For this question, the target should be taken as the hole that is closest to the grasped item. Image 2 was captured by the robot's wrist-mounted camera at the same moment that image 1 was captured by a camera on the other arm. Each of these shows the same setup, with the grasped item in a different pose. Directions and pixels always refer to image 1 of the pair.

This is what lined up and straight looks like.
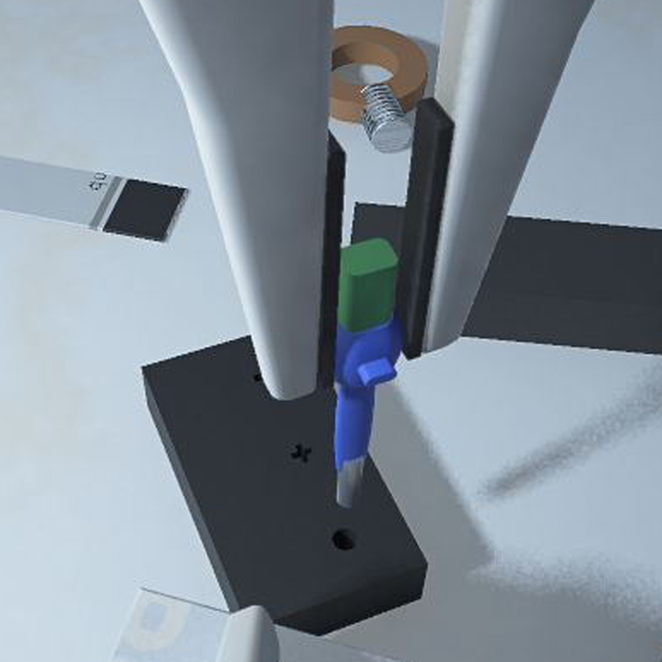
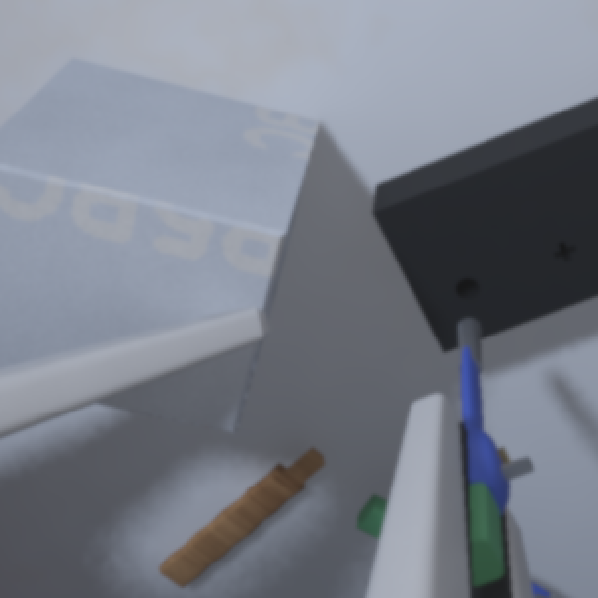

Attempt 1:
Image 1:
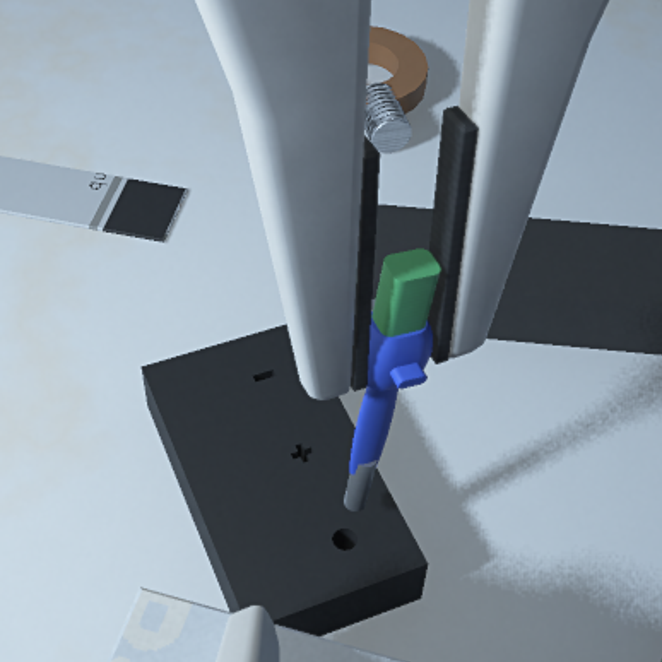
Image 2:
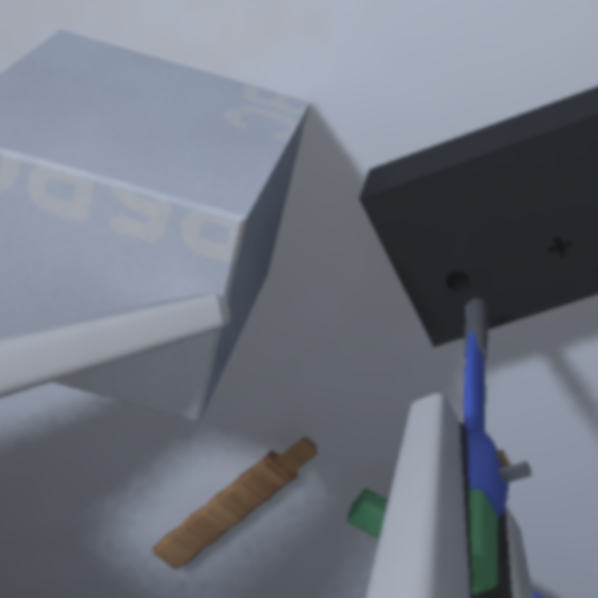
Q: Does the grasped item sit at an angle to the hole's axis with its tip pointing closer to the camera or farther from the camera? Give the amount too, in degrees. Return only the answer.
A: closer, 3 degrees
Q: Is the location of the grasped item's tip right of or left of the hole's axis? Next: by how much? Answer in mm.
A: right, 1.1 mm
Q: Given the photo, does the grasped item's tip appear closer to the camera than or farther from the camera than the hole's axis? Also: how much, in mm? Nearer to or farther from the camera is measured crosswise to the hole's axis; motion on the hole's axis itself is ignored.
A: farther, 3.6 mm
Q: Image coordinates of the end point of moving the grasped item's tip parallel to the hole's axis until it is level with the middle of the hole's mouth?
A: [353, 520]
